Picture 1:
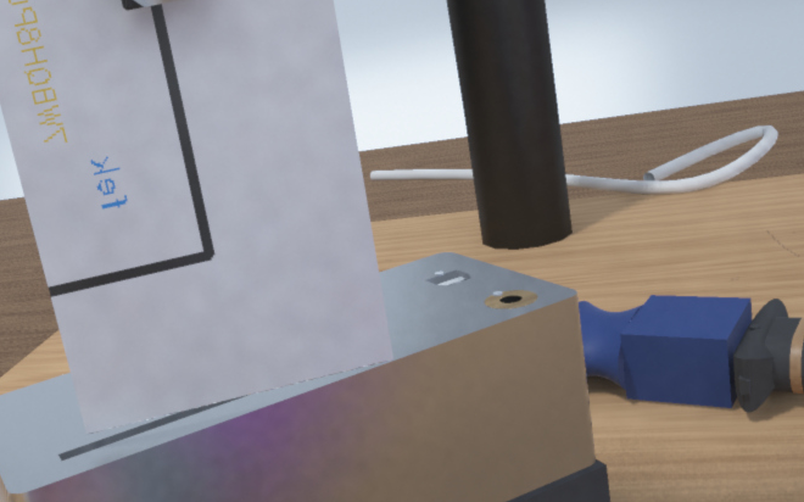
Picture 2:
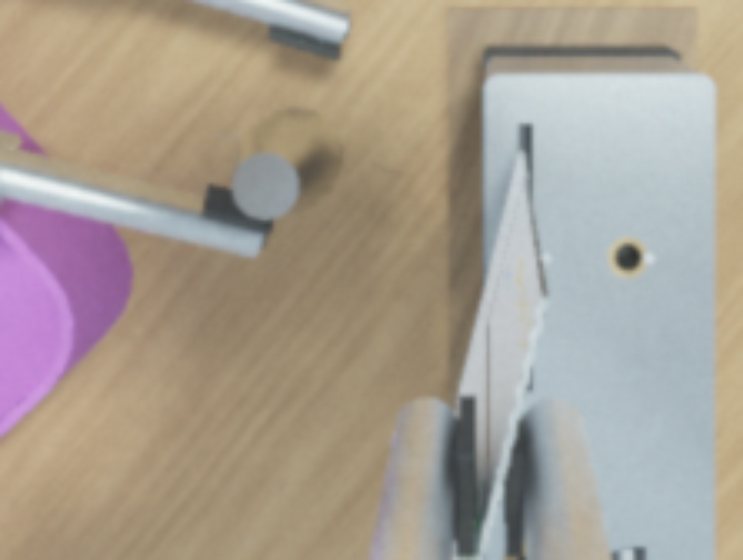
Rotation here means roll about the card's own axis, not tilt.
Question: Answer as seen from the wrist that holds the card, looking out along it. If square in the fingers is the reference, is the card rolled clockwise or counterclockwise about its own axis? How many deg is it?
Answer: Clockwise, 14°

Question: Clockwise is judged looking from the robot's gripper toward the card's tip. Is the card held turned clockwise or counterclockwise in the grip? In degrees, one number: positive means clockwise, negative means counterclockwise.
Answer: 14
